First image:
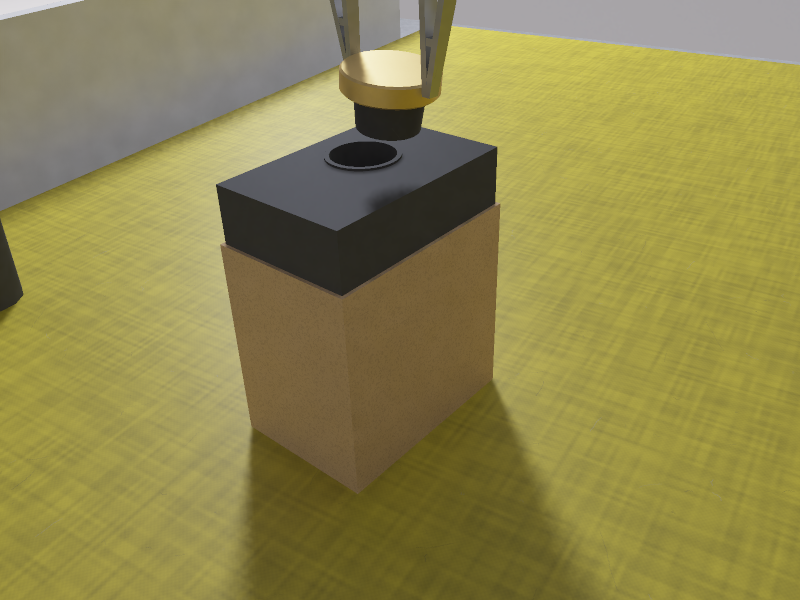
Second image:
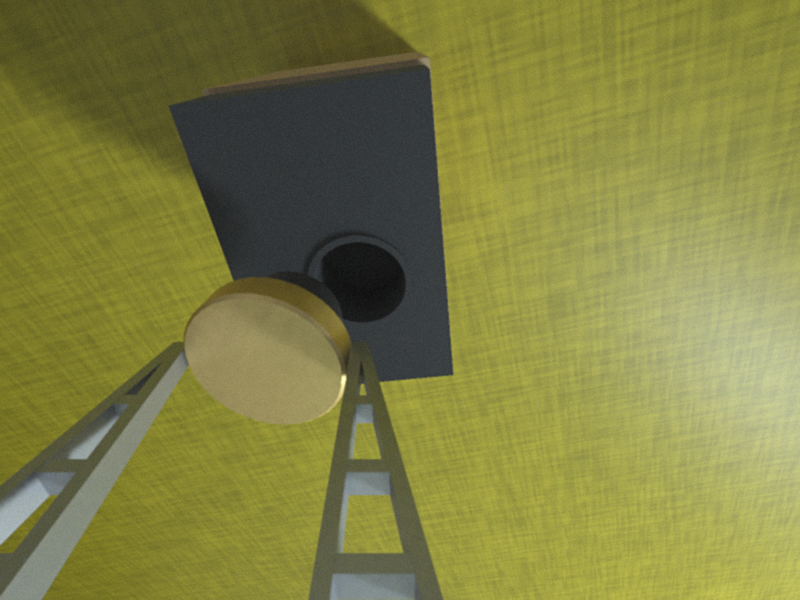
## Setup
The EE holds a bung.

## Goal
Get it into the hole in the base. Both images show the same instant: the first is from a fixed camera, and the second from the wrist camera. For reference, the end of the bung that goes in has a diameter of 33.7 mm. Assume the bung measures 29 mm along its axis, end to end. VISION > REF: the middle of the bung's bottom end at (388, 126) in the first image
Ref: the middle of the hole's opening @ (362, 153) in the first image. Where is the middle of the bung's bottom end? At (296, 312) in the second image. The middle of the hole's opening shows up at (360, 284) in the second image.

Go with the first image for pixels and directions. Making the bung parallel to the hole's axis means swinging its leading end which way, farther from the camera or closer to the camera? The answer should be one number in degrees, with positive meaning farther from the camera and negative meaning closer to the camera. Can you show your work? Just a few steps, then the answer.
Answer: Leading end at (388, 126)
20 mm back along its center line: (390, 85)
If it were straight, that would be at (386, 84)
The difference has a component of 1.2 px closer to the camera
At about 0.65 px/mm, that's 1.2 / 0.65 = 1.8 mm
Its rear end leans asin(1.8 / 20) = 5° that way, so its leading end points farther from the camera
Answer: -5
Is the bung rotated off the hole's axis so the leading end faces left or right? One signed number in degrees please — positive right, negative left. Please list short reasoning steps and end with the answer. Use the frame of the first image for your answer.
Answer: Leading end at (388, 126)
20 mm back along its center line: (390, 85)
If it were straight, that would be at (386, 84)
The difference has a component of 3.6 px right
At about 2.18 px/mm, that's 3.6 / 2.18 = 1.7 mm
Its rear end leans asin(1.7 / 20) = 5° that way, so its leading end points left
Answer: -5
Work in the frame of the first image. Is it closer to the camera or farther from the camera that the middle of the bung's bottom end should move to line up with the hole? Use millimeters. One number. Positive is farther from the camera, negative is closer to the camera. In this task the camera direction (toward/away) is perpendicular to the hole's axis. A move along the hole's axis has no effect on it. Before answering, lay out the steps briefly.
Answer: The first image: leading end at (388, 126), hole at (362, 153)
The second image: leading end at (296, 312), hole at (360, 284)
Let g be the gap along the axis, d the offset away from the first image's camera, and s the offset to the right in the first image
s ≈ 12.9 mm
In the first image it looks 12.1 mm out along the axis: 0.93 g + 0.37 d - 0.01 s = 12.1
In the second image it looks -19.6 mm across the axis (right is positive): 0.87 d - 0.49 s = -19.6
Solving: g = 19.2 mm, d = -15.3 mm
Answer: 15.3
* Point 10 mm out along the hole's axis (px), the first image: (361, 134)
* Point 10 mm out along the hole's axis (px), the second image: (358, 298)
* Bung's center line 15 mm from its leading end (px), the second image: (280, 338)
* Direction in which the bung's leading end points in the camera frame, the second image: [0.12, -0.52, 0.85]
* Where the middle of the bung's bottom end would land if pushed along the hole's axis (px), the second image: (307, 284)
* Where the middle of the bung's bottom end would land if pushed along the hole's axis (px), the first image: (389, 164)
